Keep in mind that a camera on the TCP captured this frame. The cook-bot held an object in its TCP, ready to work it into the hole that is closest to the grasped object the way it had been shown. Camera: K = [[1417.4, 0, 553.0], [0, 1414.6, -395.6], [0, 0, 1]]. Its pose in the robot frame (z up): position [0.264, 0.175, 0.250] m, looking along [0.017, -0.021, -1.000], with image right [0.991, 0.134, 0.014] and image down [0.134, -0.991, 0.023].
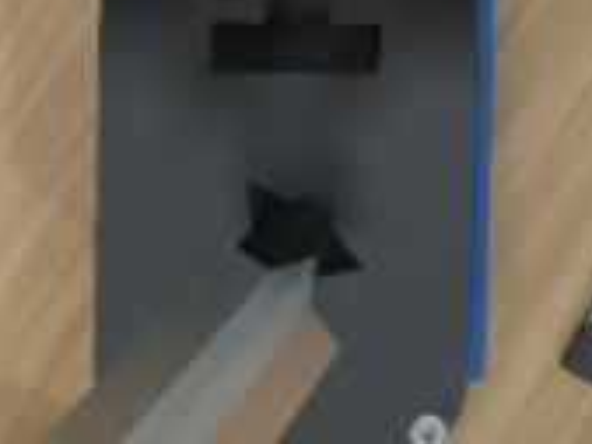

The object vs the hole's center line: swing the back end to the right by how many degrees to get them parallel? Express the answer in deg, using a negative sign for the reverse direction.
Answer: +13
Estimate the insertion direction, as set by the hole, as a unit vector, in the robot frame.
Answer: [0.00, 0.00, -1.00]
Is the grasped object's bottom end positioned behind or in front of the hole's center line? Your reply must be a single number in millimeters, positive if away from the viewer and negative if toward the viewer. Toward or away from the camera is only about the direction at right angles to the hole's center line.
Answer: +1.9
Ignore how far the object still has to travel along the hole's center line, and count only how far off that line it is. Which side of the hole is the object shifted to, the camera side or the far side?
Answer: The far side, 1.9 mm.
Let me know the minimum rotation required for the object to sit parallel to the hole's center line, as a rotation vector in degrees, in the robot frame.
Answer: [-1, 14, 0]
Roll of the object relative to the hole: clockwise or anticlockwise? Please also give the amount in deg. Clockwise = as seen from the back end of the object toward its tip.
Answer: 0°
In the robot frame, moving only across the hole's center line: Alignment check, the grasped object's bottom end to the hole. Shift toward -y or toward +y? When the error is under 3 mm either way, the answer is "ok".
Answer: ok
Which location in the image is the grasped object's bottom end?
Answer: (270, 313)
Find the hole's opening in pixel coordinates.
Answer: (291, 243)
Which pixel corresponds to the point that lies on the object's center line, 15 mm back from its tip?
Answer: (221, 373)
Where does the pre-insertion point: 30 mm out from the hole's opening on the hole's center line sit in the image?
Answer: (250, 356)
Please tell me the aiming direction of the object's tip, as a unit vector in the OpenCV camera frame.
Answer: [0.22, -0.02, 0.98]
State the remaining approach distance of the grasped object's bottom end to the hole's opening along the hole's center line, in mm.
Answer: 15.9 mm
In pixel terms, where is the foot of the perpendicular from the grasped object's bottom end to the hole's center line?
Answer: (271, 299)
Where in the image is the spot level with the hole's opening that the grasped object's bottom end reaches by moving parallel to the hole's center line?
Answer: (290, 257)
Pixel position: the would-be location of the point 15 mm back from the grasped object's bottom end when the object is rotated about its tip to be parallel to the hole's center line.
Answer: (248, 376)
